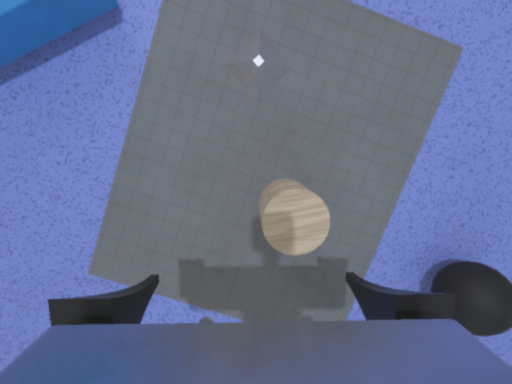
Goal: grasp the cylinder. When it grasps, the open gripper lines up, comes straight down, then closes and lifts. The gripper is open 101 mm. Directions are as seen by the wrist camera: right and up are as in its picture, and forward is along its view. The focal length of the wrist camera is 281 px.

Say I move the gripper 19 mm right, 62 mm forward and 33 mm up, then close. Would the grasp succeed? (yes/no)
yes

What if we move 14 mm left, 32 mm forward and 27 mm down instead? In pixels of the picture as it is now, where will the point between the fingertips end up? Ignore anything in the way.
(232, 303)

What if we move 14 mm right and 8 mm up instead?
(279, 262)

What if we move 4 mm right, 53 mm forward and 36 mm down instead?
(259, 305)

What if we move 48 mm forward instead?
(253, 256)

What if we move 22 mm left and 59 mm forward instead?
(224, 253)

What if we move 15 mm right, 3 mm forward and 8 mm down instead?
(280, 290)

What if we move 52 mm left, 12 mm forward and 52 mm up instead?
(164, 181)

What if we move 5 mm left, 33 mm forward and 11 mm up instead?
(246, 245)
